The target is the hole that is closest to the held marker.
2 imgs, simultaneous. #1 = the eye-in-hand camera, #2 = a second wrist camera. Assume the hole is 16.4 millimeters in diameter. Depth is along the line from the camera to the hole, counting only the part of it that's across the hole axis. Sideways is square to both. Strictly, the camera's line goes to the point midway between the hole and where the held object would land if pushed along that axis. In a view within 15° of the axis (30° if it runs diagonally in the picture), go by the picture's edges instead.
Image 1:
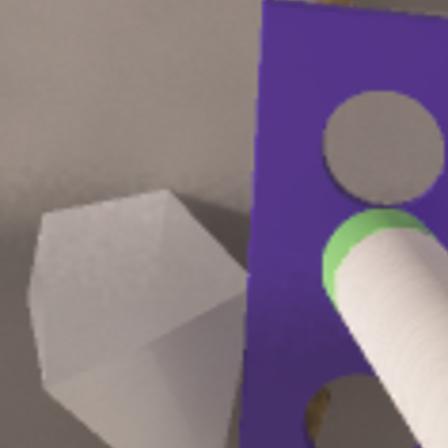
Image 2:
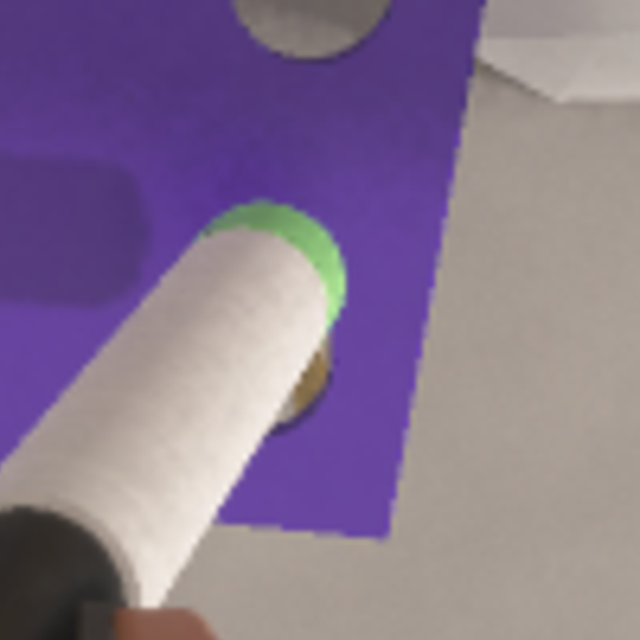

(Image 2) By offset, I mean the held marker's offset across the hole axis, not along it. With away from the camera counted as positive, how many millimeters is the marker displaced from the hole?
-12.0 mm
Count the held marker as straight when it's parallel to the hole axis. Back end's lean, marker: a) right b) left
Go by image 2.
b
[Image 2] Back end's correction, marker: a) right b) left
a
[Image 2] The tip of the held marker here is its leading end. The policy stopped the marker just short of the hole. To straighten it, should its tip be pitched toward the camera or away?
Its tip should be pitched toward the camera.
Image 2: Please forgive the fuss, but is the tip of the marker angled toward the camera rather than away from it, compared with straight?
No
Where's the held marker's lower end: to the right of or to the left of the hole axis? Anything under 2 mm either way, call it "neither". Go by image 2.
Right
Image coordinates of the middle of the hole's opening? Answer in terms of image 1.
(382, 151)
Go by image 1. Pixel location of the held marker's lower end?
(379, 263)
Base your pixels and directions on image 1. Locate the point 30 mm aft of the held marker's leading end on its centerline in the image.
(434, 339)
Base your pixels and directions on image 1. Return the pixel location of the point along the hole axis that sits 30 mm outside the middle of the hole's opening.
(357, 215)
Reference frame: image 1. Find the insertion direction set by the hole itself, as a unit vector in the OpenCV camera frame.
[0.00, -0.35, 0.94]
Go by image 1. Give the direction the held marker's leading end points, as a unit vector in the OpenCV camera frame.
[-0.31, -0.33, 0.89]
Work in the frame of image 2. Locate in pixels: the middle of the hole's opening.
(255, 365)
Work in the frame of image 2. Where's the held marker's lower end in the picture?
(268, 275)
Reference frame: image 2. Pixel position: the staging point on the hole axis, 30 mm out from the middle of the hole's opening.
(286, 477)
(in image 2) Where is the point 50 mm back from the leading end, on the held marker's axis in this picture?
(135, 457)
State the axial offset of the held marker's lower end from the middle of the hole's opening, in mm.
9.1 mm
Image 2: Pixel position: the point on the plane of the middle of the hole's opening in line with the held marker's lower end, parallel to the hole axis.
(259, 248)
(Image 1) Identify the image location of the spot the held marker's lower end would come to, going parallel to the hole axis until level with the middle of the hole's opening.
(386, 242)
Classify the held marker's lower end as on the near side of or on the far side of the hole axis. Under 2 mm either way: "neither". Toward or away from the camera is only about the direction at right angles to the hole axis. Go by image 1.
Far side
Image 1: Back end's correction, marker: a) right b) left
b
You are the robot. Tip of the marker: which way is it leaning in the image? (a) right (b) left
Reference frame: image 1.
b
